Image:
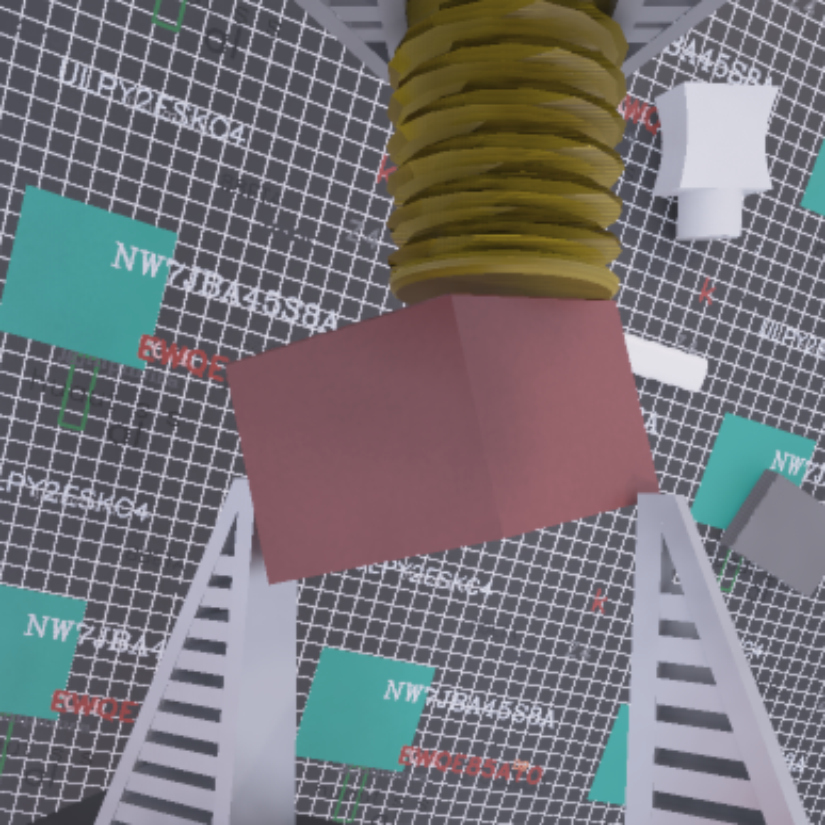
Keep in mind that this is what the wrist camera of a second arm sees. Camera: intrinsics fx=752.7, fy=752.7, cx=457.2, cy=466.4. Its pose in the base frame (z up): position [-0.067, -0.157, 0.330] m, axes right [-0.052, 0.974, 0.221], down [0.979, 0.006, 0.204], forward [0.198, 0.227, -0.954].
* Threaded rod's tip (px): [503, 297]
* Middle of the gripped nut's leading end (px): [415, 356]
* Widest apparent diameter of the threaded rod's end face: 217 px
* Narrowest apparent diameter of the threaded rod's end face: 43 px
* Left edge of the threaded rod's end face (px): [395, 296]
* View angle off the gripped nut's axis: 78°
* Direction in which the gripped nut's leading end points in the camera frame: [-0.21, -0.98, 0.05]
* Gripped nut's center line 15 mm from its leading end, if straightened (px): [414, 492]
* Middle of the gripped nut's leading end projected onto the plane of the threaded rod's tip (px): [416, 307]
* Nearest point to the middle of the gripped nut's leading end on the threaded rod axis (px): [502, 350]
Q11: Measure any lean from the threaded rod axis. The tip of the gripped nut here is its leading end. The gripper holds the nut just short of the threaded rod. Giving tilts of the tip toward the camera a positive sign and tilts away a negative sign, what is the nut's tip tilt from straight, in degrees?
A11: -5°
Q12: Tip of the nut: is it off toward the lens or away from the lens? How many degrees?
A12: Away from the lens, 5°
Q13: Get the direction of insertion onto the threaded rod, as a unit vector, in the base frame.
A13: [-0.98, 0.00, -0.17]
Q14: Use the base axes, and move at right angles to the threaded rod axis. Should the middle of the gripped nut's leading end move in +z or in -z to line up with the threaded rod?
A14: +z
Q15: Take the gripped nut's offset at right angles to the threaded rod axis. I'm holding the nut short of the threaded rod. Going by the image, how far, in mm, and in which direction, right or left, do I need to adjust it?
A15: 9 mm, right
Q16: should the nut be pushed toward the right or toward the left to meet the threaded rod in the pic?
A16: toward the right
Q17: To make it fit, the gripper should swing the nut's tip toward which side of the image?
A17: Right
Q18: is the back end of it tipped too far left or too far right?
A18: right
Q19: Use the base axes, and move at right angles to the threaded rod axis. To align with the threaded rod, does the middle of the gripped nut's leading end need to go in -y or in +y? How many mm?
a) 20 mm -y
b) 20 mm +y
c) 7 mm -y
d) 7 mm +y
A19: d
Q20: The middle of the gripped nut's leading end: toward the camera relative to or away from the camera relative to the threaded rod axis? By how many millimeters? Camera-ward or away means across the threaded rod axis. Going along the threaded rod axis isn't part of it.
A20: 6 mm away
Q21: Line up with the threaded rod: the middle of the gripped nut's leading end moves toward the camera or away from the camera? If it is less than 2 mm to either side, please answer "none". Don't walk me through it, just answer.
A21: Toward
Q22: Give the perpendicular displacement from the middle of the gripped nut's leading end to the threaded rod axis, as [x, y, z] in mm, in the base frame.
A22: [-1.4, 7.5, 8.1]
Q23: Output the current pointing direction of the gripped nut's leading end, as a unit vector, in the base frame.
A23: [-0.93, -0.20, -0.30]
